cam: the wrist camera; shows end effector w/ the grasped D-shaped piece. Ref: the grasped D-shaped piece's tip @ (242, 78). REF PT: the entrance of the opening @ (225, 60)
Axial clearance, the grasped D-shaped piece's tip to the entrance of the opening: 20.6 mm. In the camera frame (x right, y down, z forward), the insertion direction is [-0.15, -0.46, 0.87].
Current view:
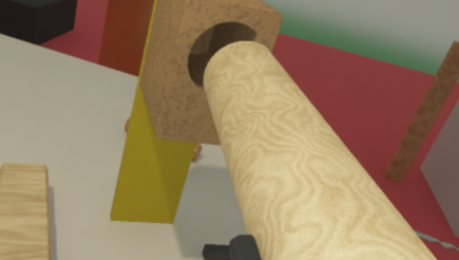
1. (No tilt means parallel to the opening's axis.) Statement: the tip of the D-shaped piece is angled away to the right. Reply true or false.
true
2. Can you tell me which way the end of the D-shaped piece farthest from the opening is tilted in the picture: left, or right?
Left
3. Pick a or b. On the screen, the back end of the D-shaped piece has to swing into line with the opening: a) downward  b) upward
a
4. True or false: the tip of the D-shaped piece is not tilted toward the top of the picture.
True
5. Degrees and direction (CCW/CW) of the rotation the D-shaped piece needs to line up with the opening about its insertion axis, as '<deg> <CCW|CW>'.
17 CW
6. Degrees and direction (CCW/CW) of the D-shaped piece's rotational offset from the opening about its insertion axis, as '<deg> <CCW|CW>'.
17 CCW
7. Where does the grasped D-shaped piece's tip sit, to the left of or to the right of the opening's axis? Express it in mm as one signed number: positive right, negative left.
2.1
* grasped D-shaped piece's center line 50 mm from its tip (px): (266, 124)
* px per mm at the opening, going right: 1.8
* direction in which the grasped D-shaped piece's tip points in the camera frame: [0.00, -0.43, 0.90]
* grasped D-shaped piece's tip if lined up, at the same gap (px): (238, 75)
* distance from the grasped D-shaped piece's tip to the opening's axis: 2.8 mm
